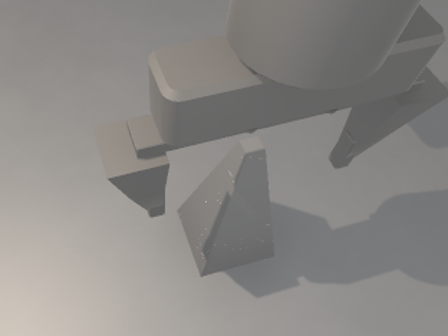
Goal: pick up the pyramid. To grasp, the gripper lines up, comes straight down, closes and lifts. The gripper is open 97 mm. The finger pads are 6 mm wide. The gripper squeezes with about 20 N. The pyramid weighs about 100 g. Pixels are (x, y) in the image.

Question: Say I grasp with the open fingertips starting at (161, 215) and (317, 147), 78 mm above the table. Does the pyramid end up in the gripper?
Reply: Yes.
